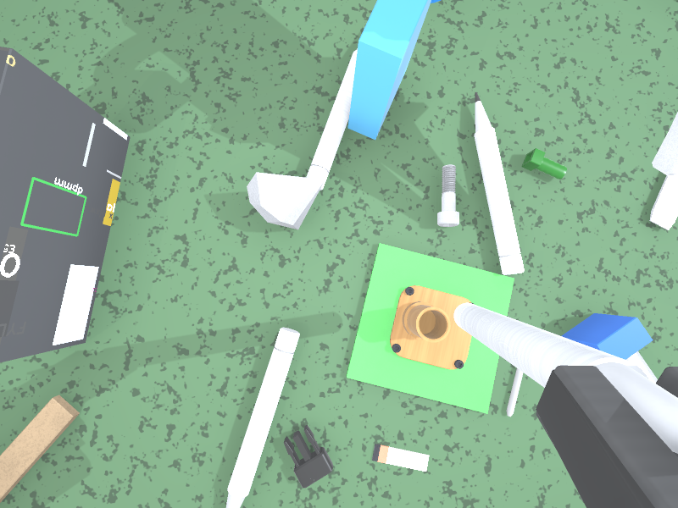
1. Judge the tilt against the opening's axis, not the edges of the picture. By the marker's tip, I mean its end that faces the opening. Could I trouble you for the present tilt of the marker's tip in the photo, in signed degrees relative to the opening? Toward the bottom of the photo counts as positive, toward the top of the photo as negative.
-5°
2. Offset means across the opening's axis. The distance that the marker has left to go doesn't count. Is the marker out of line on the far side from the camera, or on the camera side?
On the far side from the camera, 7.1 mm.
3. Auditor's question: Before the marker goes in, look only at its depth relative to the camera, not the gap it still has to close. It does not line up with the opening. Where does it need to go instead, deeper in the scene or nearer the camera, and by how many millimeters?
Nearer the camera, 7.1 mm
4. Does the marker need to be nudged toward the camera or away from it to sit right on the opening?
Toward it
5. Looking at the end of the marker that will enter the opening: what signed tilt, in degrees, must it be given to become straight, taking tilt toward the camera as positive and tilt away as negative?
8°
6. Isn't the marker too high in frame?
Yes
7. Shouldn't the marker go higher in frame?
No
